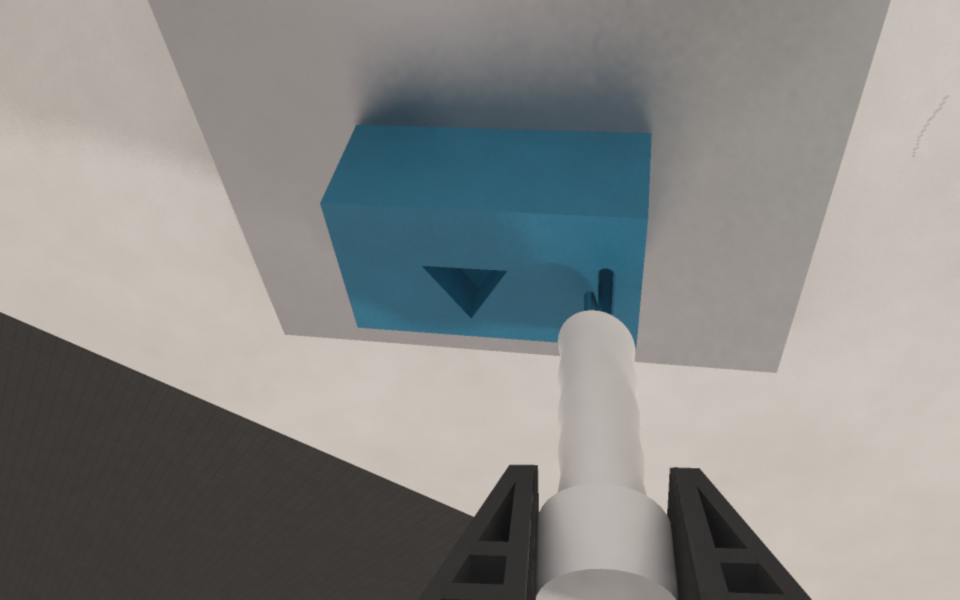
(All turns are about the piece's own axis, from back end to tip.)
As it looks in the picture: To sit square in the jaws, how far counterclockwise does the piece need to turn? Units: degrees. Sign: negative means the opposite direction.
-14

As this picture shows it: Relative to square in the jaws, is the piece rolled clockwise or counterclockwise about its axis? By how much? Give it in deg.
counterclockwise, 14 degrees

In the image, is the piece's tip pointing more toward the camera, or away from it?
away

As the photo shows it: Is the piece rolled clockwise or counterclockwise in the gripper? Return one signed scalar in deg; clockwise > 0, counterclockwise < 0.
-14

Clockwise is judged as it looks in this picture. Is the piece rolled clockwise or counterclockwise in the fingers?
counterclockwise
